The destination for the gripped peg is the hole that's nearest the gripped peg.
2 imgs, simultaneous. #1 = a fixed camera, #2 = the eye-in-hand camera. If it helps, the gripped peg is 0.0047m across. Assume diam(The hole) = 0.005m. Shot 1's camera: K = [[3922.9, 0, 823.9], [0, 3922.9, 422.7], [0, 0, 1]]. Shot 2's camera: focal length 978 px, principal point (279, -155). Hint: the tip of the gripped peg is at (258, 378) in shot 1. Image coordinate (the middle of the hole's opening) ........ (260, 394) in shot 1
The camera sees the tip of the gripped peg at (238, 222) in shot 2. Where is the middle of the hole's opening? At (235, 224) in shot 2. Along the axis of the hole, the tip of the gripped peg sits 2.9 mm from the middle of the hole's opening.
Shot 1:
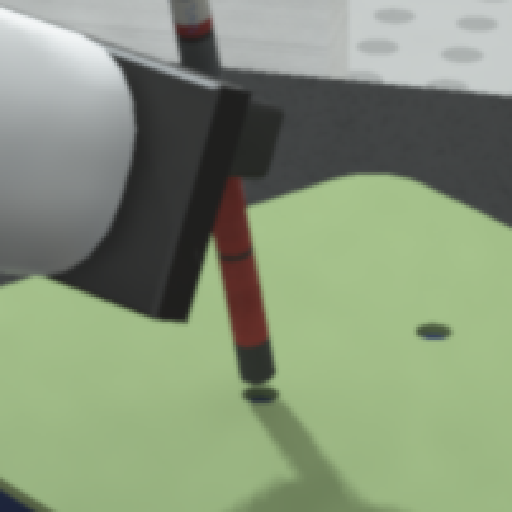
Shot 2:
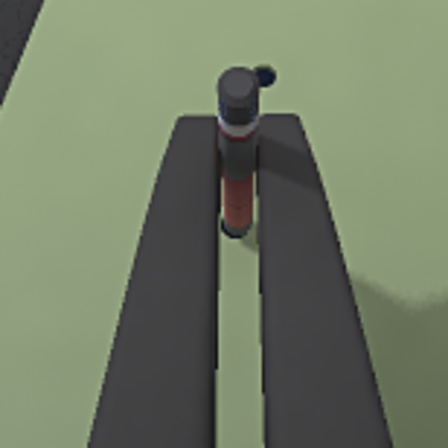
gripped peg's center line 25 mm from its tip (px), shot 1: (229, 220)
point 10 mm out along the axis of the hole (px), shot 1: (260, 325)
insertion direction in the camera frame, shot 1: [-0.06, 0.89, 0.46]
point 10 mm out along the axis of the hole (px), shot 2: (235, 196)
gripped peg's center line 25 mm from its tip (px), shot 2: (238, 183)
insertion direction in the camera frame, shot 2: [-0.03, 0.72, 0.69]
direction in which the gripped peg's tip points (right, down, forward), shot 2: [-0.04, 0.55, 0.84]
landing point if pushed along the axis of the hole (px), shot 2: (238, 230)
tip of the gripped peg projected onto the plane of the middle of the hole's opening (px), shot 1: (258, 398)

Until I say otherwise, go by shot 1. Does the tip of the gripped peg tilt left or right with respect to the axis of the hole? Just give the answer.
right

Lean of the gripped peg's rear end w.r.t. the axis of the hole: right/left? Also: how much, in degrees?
8° left

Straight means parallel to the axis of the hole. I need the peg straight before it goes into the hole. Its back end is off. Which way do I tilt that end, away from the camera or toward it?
Away from the camera.

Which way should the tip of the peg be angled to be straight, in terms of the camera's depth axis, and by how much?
Toward the camera, 10°

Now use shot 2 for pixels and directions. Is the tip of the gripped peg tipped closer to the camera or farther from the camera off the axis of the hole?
farther

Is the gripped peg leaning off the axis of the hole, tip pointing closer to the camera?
no
